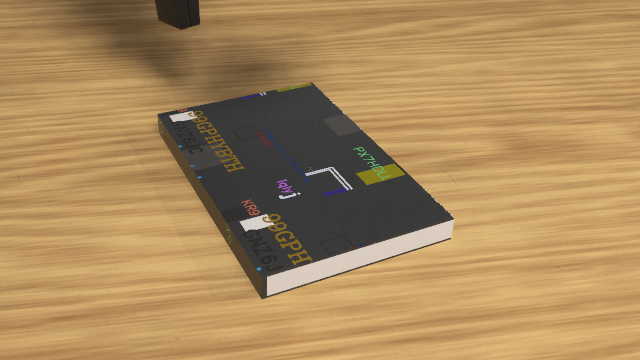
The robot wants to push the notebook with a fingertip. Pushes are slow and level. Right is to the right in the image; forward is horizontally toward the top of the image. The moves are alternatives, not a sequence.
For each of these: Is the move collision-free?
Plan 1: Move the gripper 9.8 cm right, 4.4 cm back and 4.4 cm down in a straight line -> No
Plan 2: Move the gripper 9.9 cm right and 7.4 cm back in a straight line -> Yes
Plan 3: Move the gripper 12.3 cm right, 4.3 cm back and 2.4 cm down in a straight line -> Yes
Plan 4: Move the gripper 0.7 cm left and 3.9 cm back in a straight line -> Yes
